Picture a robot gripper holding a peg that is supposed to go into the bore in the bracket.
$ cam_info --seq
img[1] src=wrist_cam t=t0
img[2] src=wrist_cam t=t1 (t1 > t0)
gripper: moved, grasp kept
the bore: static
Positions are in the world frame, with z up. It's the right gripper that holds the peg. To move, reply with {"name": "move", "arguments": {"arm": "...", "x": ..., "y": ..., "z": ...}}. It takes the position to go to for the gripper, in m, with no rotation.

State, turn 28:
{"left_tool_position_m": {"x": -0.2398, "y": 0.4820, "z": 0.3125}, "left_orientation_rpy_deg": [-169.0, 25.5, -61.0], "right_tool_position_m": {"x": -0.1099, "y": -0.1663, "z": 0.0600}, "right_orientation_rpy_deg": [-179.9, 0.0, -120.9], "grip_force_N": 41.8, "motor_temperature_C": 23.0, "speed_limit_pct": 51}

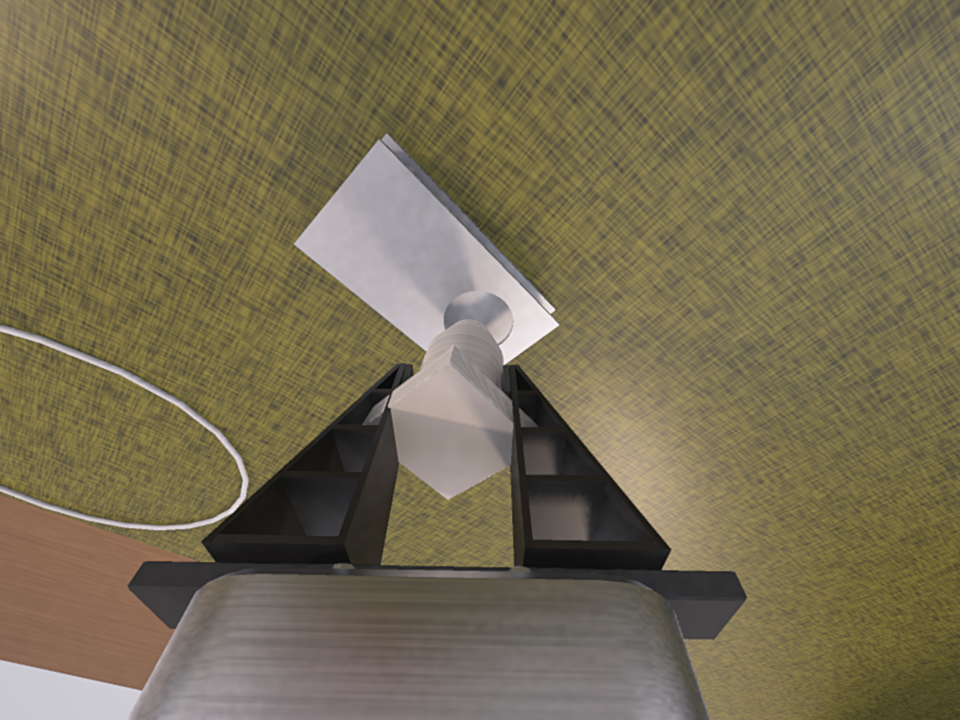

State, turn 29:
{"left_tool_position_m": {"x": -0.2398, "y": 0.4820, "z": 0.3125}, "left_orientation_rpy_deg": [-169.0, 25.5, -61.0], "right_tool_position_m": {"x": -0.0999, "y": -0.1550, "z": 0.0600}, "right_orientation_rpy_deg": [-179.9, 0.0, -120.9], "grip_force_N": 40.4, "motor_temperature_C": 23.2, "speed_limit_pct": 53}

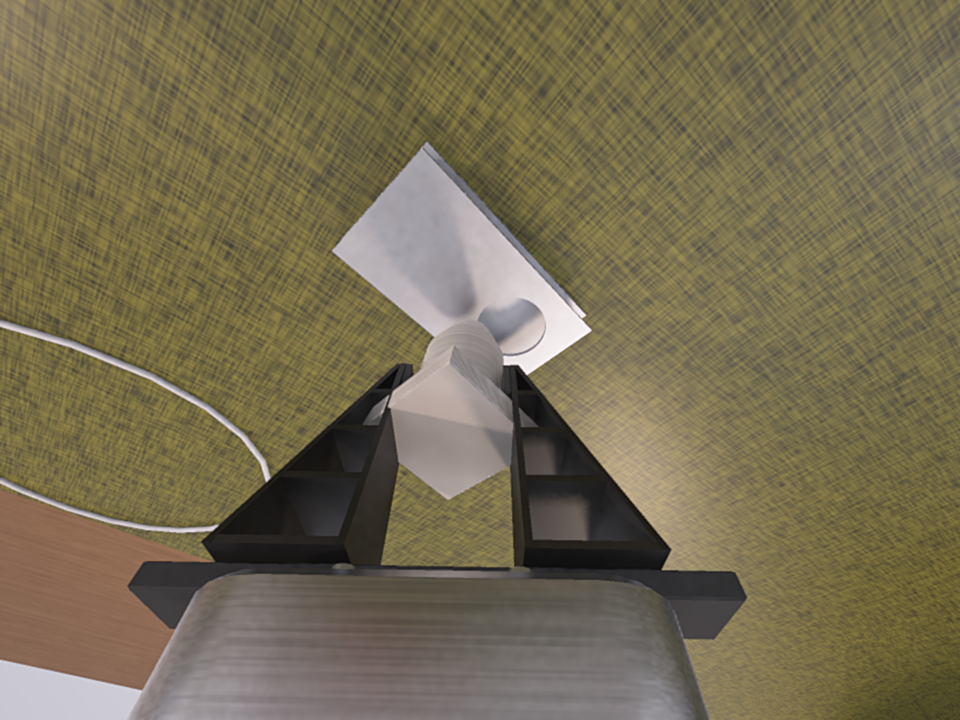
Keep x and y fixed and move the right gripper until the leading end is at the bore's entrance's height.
{"name": "move", "arguments": {"arm": "right", "x": -0.0999, "y": -0.1550, "z": 0.0504}}
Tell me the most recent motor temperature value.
23.2 C
